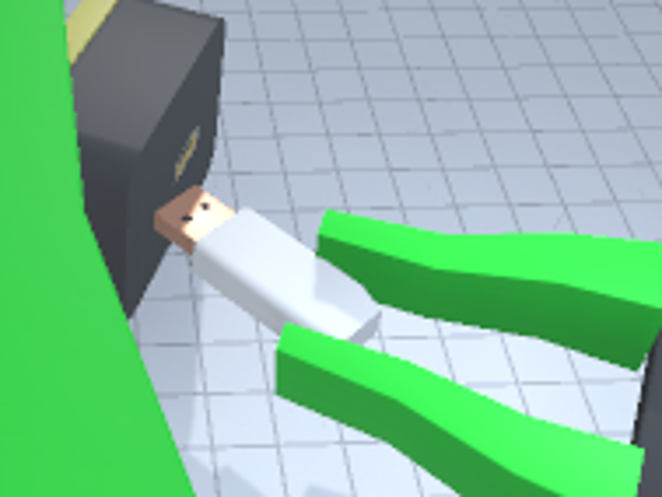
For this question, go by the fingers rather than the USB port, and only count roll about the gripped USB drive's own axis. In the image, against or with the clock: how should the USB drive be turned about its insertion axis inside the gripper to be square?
against the clock
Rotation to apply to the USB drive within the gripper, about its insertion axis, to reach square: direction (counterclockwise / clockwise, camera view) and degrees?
counterclockwise, 18°
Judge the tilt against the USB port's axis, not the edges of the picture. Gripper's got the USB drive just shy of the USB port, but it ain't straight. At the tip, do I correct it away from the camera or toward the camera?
Toward
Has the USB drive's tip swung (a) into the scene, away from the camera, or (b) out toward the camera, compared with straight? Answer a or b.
a
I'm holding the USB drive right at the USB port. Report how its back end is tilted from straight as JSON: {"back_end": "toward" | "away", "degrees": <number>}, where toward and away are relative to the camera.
{"back_end": "toward", "degrees": 16}
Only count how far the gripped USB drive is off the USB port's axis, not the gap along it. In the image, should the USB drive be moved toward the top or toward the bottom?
Top
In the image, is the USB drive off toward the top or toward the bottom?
Bottom
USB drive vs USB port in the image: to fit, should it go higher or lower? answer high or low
high
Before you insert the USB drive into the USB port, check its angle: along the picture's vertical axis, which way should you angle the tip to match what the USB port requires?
Down
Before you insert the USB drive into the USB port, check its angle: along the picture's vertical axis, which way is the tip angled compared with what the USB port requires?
Up
